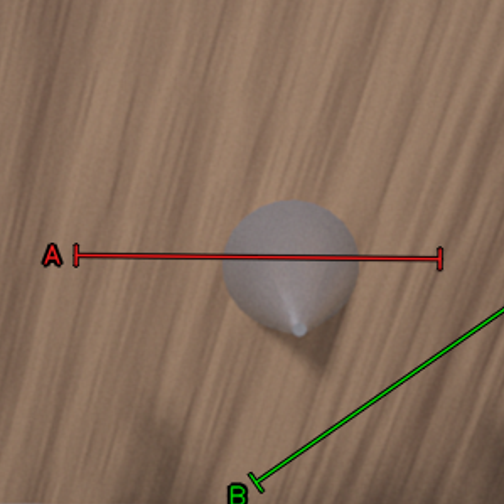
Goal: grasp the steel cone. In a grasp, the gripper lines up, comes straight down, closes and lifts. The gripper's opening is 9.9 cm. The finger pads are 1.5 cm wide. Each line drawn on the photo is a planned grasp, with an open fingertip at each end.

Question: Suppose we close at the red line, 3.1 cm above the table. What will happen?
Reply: A finger catches its edge, and pushes it aside.
